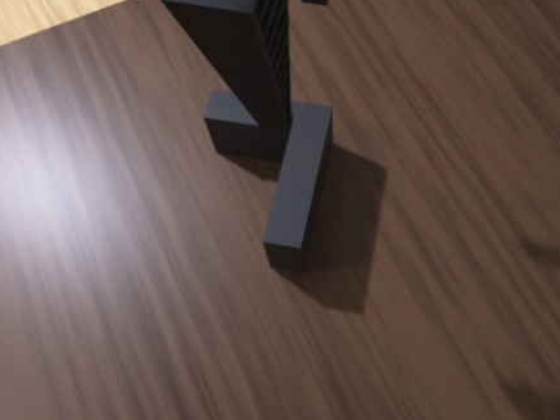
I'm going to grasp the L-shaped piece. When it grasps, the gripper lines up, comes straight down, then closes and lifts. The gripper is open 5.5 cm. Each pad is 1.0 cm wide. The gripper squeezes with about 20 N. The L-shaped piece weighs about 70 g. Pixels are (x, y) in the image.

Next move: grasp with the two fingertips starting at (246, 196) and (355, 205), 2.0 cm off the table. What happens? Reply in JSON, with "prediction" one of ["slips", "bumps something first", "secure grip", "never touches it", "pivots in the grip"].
{"prediction": "secure grip"}
